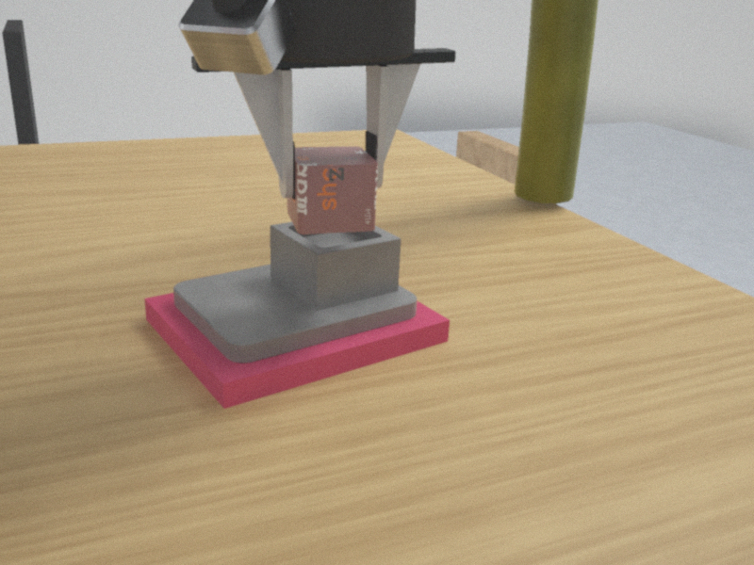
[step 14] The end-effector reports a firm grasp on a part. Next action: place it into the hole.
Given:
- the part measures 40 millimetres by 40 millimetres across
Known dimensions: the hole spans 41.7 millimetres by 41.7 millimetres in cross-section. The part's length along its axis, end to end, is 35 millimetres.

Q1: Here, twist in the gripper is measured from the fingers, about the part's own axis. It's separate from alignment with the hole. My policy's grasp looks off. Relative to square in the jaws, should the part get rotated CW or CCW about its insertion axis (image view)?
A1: CCW
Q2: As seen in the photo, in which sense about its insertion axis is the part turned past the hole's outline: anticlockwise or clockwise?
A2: clockwise
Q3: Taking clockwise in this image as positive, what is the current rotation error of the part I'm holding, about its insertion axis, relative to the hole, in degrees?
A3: +19°
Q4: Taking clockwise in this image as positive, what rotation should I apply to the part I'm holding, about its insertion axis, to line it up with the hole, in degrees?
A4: -19°
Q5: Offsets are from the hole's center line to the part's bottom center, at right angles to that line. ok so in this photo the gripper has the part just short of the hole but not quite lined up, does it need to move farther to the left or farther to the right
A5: farther to the right
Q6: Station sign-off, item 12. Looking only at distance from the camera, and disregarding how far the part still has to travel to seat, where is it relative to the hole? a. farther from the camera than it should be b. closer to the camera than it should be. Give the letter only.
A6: b
